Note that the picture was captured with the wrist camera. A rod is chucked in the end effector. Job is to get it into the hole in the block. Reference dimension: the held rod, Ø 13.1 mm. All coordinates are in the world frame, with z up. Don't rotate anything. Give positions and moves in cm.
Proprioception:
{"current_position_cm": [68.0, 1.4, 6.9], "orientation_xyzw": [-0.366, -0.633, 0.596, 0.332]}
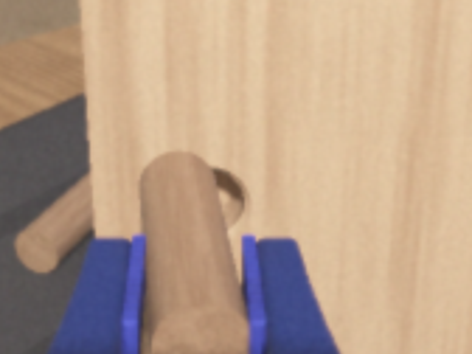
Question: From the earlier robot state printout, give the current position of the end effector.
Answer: [68.0, 1.4, 6.9]

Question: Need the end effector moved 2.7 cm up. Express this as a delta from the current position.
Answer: [0.0, 0.0, 2.7]
